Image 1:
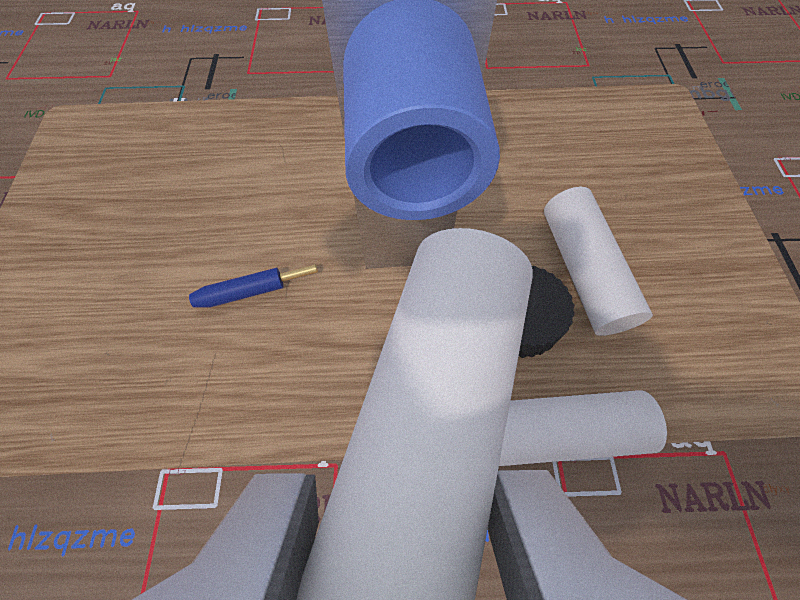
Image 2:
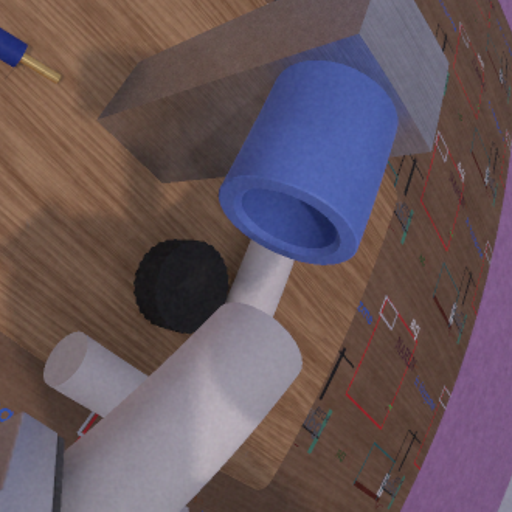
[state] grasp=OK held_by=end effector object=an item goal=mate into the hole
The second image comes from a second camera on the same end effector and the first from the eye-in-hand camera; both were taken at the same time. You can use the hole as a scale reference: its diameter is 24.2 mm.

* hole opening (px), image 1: (422, 173)
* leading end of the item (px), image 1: (472, 268)
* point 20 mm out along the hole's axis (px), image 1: (431, 245)
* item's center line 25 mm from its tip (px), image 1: (442, 382)
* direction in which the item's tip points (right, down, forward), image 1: [0.29, -0.84, 0.46]
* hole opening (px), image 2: (285, 225)
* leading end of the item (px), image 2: (256, 343)
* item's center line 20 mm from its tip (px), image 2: (199, 406)
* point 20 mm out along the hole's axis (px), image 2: (249, 300)
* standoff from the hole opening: 26.7 mm
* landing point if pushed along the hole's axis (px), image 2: (304, 243)
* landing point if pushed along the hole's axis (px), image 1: (455, 168)
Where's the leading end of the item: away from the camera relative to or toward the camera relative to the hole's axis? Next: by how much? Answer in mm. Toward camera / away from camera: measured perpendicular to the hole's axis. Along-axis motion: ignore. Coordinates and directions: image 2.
4.8 mm away
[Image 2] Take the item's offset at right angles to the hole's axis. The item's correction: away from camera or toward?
Toward the camera.
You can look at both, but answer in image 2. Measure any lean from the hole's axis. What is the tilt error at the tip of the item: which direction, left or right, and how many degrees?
Right, 12.4°
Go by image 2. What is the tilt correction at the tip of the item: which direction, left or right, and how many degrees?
Left, 12.4°
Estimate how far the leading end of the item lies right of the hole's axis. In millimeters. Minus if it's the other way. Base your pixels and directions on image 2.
5.9
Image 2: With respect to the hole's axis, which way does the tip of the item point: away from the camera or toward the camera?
away
